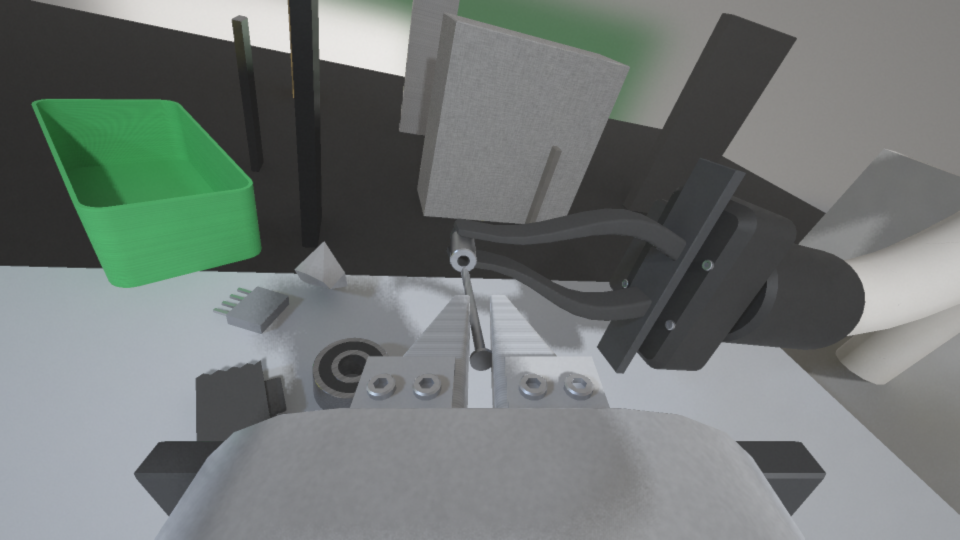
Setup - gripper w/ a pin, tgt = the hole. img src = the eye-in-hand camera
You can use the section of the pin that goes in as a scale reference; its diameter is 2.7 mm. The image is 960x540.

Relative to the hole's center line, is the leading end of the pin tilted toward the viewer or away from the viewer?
Away
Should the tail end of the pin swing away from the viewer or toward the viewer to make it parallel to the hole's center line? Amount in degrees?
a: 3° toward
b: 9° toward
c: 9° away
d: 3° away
d
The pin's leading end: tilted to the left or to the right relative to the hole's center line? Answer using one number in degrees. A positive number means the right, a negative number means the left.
-4
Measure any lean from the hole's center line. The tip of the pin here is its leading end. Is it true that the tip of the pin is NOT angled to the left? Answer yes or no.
no
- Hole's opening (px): (463, 261)
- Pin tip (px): (463, 267)
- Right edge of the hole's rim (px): (469, 260)
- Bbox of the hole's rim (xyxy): [457, 255, 469, 266]
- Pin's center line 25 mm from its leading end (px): (471, 303)
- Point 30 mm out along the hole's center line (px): (465, 306)
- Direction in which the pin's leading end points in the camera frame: [-0.12, -0.43, 0.89]
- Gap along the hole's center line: 7.4 mm
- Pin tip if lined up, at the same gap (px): (463, 270)
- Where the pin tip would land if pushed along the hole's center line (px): (463, 257)
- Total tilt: 5°
